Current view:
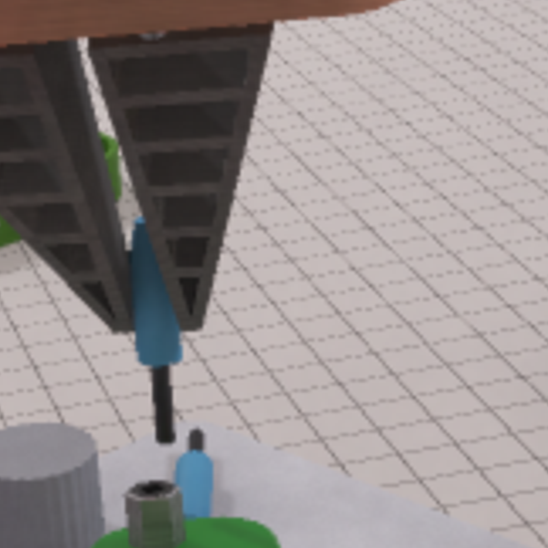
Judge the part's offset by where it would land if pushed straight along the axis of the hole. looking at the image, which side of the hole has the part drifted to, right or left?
right
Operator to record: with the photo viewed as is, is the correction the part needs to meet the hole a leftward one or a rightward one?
Leftward
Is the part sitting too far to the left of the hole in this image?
No
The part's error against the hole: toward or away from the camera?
Away
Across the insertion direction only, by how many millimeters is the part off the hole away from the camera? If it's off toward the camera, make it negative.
+19.5 mm
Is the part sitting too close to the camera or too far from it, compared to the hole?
Too far
